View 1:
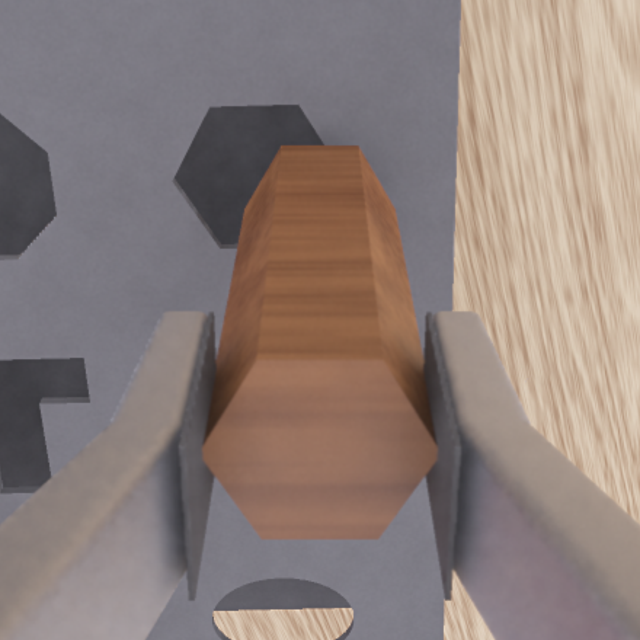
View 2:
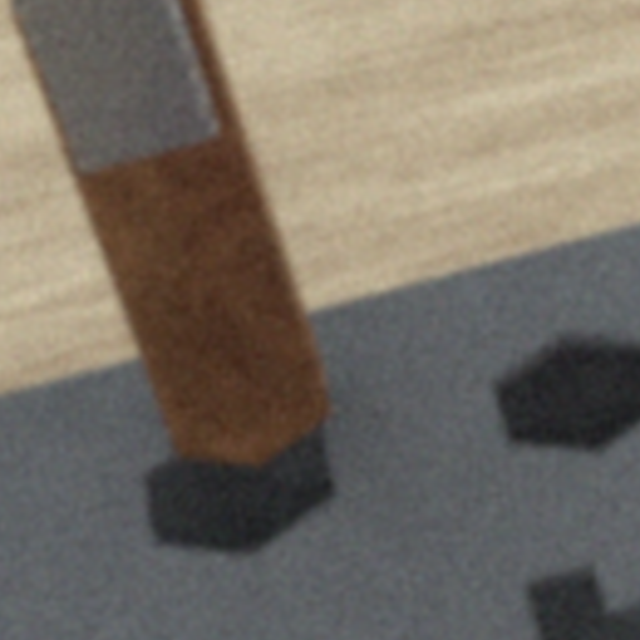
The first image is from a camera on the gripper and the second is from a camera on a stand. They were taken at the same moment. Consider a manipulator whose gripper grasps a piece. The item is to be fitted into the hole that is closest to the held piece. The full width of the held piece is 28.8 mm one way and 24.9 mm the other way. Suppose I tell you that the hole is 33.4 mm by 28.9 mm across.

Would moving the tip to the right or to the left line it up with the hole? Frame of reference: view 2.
Left

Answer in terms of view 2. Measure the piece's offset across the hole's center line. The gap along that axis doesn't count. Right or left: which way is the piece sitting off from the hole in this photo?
right

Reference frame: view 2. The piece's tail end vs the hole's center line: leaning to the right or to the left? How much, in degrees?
1 degree left

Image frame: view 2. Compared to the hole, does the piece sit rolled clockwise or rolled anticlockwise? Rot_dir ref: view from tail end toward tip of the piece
Clockwise

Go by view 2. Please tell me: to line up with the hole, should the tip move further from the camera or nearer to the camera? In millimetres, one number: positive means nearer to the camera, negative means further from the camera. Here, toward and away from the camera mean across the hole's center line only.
11.4

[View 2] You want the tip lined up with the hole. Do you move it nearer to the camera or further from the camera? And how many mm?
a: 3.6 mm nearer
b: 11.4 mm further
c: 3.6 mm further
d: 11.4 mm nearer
d

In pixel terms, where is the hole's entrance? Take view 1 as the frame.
(258, 178)

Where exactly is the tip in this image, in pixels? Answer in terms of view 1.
(320, 209)

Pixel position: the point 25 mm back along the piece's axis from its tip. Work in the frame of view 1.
(320, 258)

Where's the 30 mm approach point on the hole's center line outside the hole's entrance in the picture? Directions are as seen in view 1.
(249, 237)

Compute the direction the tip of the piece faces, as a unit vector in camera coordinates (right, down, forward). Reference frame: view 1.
[0.00, -0.42, 0.91]

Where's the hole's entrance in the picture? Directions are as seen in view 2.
(238, 485)

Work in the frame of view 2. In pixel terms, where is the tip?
(250, 406)

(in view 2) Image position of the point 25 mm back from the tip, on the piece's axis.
(207, 286)

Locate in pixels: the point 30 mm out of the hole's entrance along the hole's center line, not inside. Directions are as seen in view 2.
(190, 341)

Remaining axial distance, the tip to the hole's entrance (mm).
5.1 mm

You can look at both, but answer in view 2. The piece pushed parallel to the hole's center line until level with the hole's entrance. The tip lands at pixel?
(257, 429)

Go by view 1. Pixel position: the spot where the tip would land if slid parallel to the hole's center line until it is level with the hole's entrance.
(319, 199)
